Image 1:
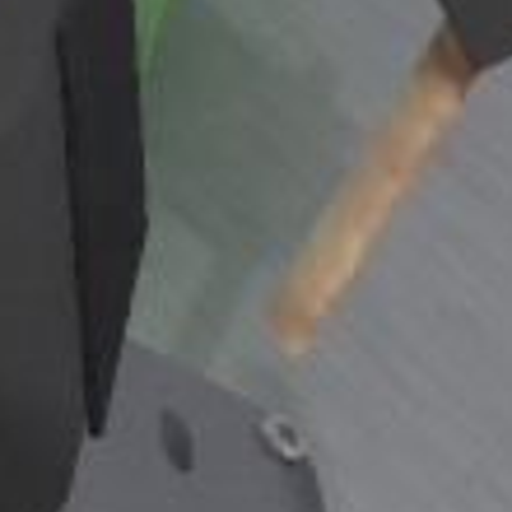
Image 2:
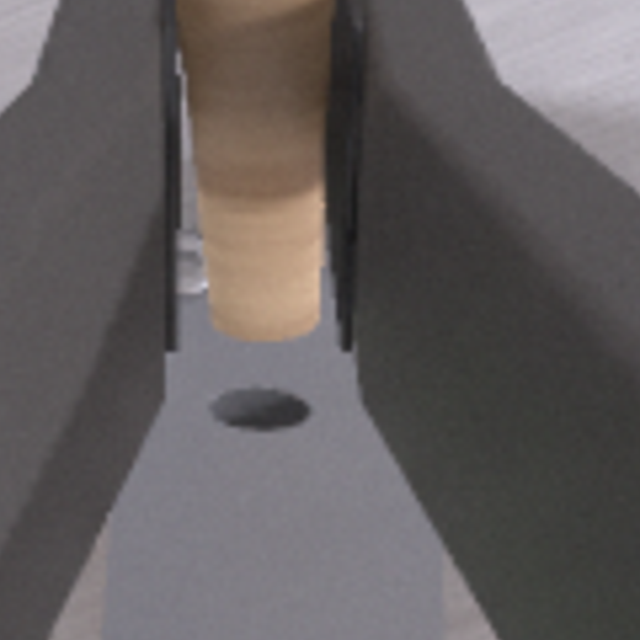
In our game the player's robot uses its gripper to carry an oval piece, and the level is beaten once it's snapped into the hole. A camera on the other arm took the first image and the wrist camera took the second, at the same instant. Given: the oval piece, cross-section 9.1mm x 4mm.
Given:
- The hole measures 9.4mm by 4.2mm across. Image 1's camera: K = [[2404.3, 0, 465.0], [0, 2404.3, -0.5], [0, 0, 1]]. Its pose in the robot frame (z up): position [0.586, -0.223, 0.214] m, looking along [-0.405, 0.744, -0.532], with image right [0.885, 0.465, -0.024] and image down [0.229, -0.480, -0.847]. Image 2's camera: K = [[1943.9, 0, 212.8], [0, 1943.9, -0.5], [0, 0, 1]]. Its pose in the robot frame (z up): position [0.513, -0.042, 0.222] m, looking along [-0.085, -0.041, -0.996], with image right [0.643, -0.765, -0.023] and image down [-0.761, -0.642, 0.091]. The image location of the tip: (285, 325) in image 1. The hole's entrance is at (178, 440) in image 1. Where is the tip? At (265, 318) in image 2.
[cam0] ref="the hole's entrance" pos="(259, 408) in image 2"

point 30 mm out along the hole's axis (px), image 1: (365, 240)
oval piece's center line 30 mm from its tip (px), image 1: (434, 88)
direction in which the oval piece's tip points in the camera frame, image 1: [-0.50, 0.80, 0.35]
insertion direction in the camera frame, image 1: [-0.65, 0.70, 0.30]
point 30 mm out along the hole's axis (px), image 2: (268, 243)
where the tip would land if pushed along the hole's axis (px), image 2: (260, 408)
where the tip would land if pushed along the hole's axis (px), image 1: (177, 440)
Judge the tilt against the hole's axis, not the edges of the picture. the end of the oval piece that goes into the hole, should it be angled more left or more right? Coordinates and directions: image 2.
left
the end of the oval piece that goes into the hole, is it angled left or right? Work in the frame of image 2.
right
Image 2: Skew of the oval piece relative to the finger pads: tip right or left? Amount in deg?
right, 2°
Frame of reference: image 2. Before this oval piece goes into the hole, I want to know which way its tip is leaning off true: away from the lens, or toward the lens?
Away from the lens
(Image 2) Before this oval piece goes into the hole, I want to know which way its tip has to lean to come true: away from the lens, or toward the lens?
Toward the lens
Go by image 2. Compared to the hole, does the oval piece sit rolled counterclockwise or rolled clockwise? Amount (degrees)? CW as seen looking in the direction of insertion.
counterclockwise, 3°
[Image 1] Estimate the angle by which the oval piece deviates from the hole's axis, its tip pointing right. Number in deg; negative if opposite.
+10
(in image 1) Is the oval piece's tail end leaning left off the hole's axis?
yes
